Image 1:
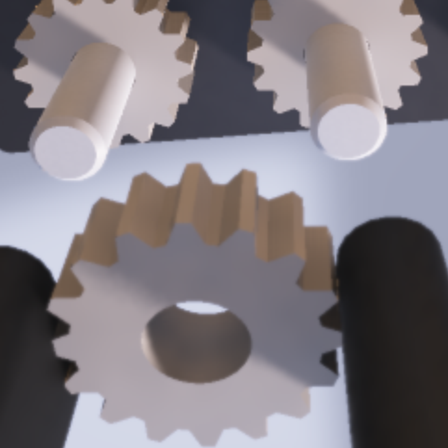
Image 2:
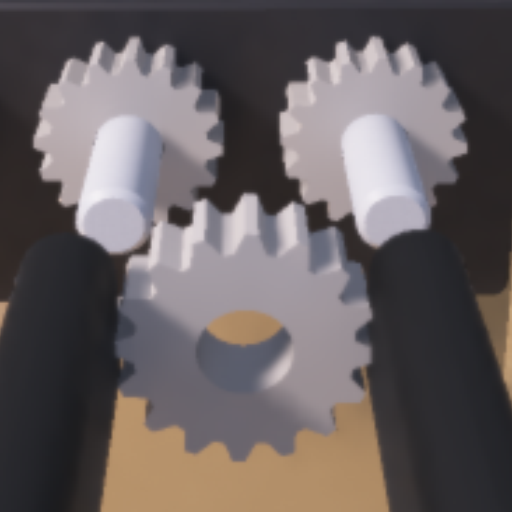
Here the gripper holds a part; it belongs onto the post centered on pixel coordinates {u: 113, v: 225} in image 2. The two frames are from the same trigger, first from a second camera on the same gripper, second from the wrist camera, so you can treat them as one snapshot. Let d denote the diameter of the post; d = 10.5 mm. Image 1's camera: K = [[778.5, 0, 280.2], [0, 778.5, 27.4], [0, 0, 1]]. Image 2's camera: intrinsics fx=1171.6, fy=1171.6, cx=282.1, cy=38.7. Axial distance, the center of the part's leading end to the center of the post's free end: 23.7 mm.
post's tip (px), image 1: (349, 131)
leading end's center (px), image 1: (205, 276)
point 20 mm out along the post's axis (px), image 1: (363, 225)
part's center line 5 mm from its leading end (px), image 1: (200, 310)
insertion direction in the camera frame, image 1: [0.00, -0.40, 0.92]
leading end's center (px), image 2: (244, 305)
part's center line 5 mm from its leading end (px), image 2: (244, 329)
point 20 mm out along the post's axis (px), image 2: (97, 307)
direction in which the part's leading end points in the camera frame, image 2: [-0.04, -0.33, 0.94]
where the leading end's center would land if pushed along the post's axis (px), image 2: (242, 208)
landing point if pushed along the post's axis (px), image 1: (220, 156)
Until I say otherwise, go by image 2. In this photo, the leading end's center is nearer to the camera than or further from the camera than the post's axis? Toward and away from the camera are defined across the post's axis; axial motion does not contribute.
nearer
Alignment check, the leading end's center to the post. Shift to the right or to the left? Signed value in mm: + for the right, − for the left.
-17.4
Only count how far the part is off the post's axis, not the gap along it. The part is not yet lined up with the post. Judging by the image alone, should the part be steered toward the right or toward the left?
Toward the left
